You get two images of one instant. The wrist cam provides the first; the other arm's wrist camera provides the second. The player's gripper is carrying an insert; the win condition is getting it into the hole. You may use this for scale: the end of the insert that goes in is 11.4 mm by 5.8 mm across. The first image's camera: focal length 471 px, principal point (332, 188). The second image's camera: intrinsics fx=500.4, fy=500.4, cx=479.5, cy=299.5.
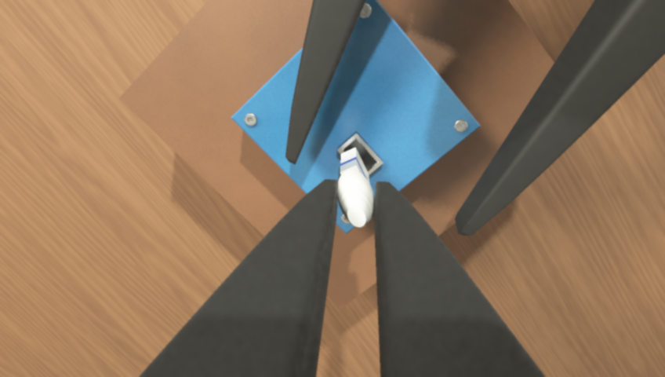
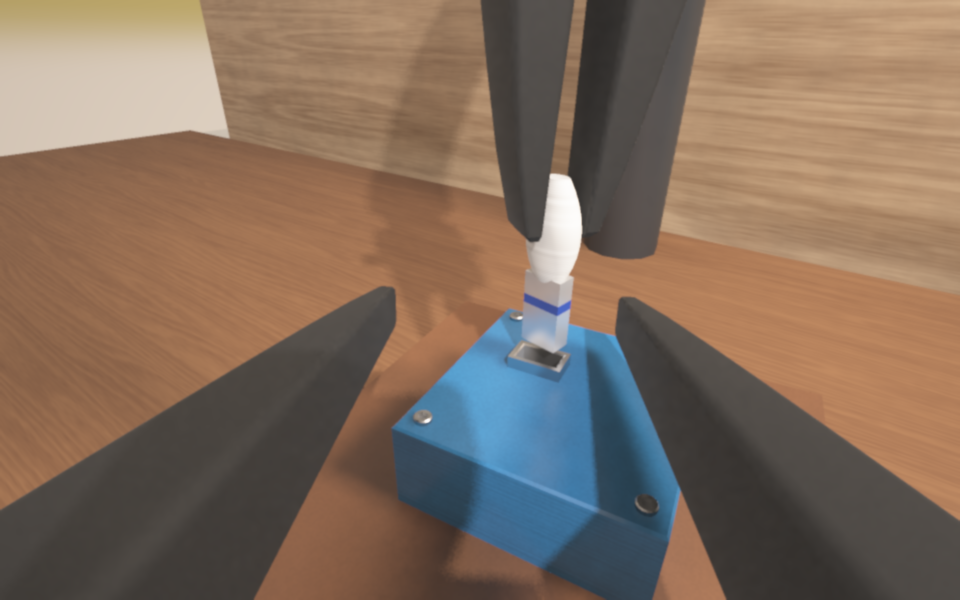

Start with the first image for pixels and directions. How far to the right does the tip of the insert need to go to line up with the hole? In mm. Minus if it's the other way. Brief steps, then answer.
Tip at (355, 163), hole at (360, 156)
Gap along the axis ≈ 3.0 mm
Pushed straight in, it lands at (355, 161)
Its miss has a component of 5.5 px to the left
Scale that way ≈ 2.68 px/mm
Offset = 5.5 / 2.68 = 2.1 mm
Answer: 2.1
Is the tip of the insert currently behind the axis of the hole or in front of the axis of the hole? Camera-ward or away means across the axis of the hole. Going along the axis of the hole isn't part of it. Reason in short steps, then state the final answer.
The first image: tip at (355, 163), hole at (360, 156)
The second image: tip at (543, 341), hole at (539, 355)
Let g be the gap along the axis, d the offset away from the first image's camera, and s the offset to the right in the first image
s ≈ -2.1 mm
In the first image it looks 2.5 mm out along the axis: 0.3 g + 0.96 d + 0.02 s = 2.5
In the second image it looks 3.9 mm out along the axis: 0.83 g + 0.48 d - 0.3 s = 3.9
Solving: g = 2.9 mm, d = 1.7 mm
Answer: behind
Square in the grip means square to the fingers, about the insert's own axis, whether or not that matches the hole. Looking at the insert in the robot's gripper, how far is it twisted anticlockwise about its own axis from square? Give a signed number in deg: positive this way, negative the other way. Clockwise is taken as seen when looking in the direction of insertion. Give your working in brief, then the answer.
Across its tip, its midline runs from (348, 166) to (361, 160)
Square in the fingers, that would run from (347, 163) to (362, 164)
So it's rolled about 27° anticlockwise
Answer: 27
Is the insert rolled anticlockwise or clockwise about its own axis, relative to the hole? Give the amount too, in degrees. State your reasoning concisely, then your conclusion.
Across its tip, its midline runs from (348, 166) to (361, 160)
Matched to the hole, that would run from (349, 168) to (360, 159)
So it's rolled about 17° clockwise
Answer: clockwise, 17°
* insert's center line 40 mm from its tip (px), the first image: (356, 206)
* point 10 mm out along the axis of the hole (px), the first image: (360, 164)
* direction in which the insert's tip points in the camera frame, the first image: [0.04, -0.36, 0.93]
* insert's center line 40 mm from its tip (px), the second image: (555, 204)
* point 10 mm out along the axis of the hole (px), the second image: (542, 324)
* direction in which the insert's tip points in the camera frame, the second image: [-0.01, 0.88, 0.48]
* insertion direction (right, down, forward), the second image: [-0.01, 0.88, 0.48]
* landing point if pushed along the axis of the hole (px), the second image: (542, 350)
